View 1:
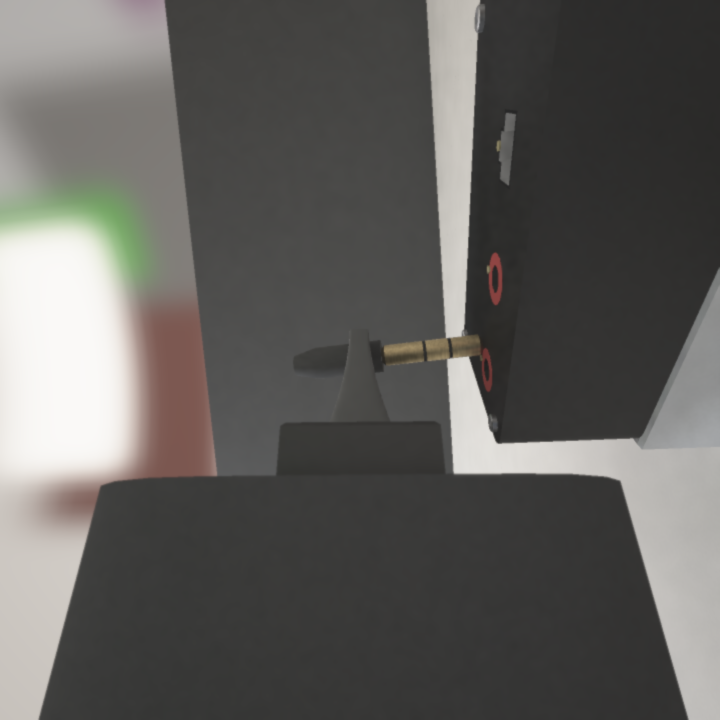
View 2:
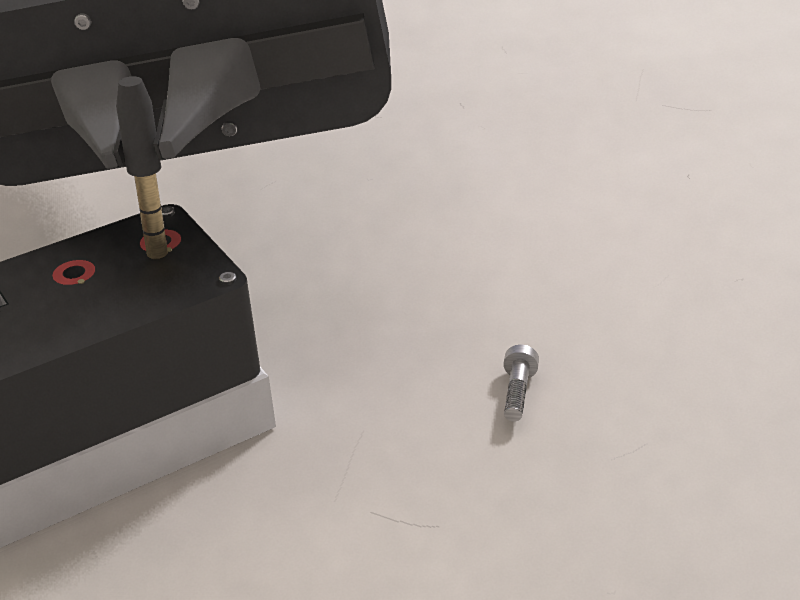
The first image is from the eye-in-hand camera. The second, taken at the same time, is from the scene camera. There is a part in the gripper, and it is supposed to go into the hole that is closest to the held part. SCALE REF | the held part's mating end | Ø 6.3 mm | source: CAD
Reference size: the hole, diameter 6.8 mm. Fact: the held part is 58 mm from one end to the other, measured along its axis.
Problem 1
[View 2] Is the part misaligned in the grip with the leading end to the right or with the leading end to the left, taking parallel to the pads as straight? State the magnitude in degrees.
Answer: left, 9°

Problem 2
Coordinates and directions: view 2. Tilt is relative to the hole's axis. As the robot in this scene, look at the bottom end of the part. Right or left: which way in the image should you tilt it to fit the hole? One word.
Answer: right

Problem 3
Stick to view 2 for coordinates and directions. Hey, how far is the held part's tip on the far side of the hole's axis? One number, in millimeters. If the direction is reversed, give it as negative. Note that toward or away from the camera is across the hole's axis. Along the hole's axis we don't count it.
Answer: -8

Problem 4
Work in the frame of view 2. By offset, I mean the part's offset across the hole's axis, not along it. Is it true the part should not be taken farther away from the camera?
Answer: No

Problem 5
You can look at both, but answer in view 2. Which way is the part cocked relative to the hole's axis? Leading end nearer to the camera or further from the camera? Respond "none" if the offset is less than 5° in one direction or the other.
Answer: none
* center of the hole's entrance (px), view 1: (486, 369)
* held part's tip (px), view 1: (481, 344)
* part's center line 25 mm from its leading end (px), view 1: (398, 354)
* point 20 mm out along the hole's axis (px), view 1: (417, 374)
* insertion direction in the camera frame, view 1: [0.99, -0.07, -0.12]
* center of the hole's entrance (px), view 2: (160, 241)
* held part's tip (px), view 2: (157, 255)
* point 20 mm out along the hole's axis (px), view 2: (149, 185)
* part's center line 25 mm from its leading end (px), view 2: (146, 183)
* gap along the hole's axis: 0 mm
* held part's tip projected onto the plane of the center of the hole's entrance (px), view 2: (157, 256)
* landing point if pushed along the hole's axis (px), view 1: (482, 344)
